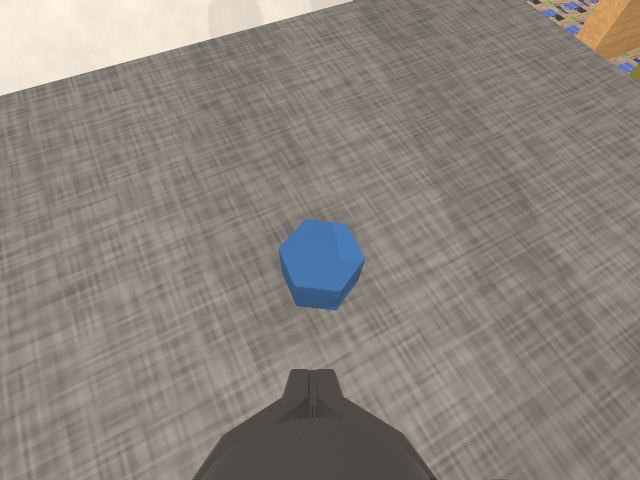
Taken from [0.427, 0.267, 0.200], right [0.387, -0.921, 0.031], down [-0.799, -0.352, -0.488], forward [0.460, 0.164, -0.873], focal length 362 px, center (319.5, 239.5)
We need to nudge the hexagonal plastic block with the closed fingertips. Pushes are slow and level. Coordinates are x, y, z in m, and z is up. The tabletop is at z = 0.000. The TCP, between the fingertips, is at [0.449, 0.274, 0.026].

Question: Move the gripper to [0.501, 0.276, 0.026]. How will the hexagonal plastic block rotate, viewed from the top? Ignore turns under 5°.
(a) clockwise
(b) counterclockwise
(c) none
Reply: b

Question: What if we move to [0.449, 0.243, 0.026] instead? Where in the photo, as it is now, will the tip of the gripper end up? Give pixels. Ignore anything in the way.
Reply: [376, 413]

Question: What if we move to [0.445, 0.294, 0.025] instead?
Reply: [267, 375]

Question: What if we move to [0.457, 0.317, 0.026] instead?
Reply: [236, 331]

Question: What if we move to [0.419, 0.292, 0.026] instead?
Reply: [244, 435]

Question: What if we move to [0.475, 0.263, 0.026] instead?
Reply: [355, 341]
